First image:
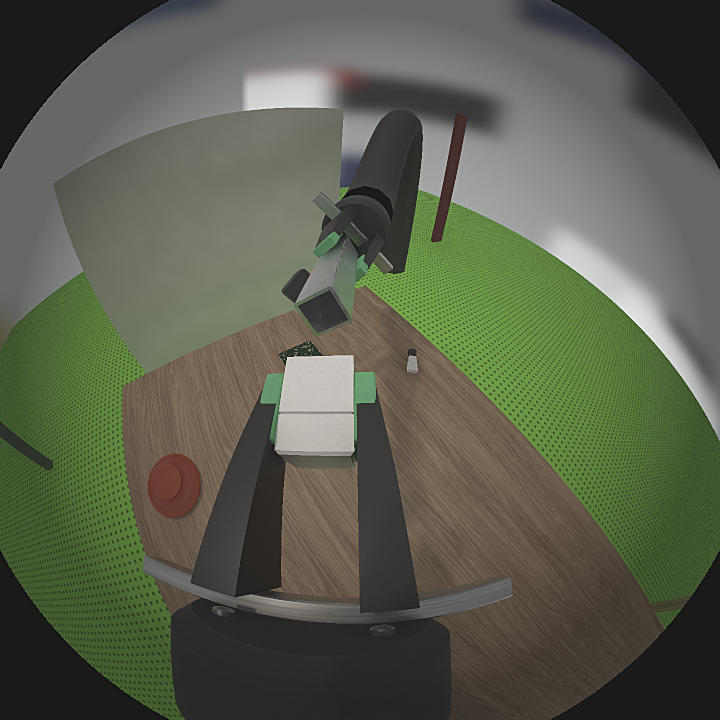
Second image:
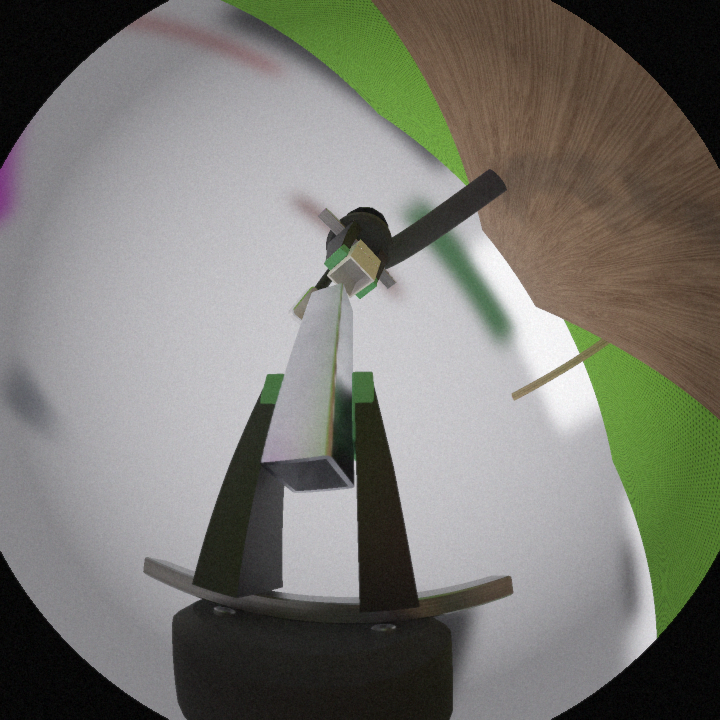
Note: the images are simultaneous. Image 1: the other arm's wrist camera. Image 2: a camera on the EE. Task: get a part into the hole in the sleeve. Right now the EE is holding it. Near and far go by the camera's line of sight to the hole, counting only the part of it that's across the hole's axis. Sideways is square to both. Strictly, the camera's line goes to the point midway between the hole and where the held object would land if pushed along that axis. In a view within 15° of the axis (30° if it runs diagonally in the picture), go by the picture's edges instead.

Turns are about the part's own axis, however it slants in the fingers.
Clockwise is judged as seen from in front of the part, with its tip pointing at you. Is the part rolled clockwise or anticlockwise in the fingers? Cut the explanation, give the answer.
Clockwise
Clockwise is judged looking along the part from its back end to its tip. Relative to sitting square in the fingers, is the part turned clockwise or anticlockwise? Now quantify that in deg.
15° anticlockwise
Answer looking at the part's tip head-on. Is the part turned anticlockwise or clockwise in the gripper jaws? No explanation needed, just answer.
Clockwise
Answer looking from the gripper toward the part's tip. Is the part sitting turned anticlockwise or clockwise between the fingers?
Anticlockwise
